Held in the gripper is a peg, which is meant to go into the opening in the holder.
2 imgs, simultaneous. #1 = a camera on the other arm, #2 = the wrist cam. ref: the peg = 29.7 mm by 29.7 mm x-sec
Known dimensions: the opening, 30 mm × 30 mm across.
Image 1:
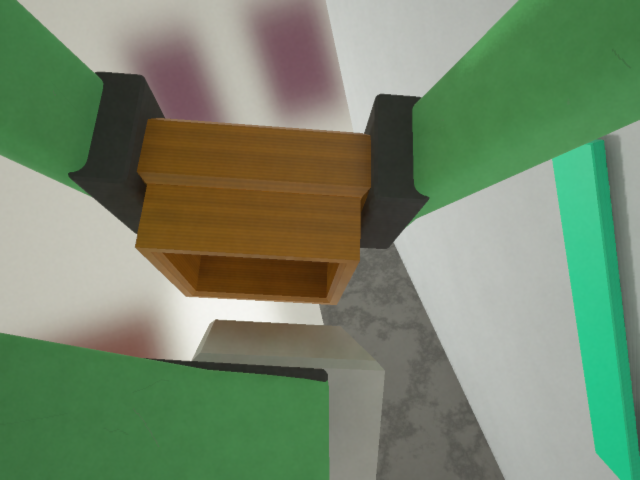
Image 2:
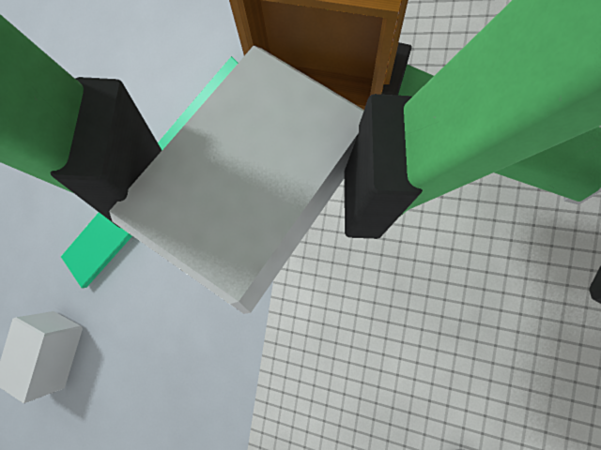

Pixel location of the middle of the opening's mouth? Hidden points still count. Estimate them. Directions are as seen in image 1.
[256, 282]
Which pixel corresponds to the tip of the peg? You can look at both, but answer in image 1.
[284, 336]
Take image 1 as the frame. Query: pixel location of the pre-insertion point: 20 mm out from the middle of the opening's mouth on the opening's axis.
[246, 389]
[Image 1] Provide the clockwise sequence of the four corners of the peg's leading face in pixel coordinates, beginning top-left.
[215, 319], [340, 326], [376, 360], [200, 352]
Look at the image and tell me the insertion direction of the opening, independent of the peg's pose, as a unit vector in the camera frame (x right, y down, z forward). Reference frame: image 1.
[0.04, -0.94, 0.35]
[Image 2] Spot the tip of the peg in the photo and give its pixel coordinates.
[309, 114]
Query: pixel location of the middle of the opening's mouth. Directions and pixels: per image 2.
[312, 61]
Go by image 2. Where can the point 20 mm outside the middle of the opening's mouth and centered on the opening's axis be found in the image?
[291, 132]
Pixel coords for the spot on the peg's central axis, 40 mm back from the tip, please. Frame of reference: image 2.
[210, 243]
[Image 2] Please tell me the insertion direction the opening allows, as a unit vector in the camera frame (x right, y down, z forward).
[0.24, -0.92, 0.29]
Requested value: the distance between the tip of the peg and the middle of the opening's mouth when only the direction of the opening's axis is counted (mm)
10 mm
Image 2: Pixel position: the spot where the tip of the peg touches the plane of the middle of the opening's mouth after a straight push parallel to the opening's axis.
[318, 79]
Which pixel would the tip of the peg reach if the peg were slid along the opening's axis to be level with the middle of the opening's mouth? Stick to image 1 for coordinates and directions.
[287, 282]
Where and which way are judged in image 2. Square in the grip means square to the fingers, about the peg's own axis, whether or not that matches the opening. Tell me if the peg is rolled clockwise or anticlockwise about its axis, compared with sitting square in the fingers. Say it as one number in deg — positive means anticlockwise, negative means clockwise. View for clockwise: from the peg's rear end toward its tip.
0
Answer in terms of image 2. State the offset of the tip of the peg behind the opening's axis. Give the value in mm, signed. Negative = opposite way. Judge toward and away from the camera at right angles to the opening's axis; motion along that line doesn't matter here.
6
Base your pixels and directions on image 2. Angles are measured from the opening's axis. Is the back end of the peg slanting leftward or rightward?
It slants leftward.
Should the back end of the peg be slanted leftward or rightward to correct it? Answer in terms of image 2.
It should be slanted rightward.
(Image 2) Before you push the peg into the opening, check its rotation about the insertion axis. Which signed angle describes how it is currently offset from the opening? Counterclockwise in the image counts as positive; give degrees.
-7°
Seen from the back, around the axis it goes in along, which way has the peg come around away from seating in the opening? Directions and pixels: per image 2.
Clockwise
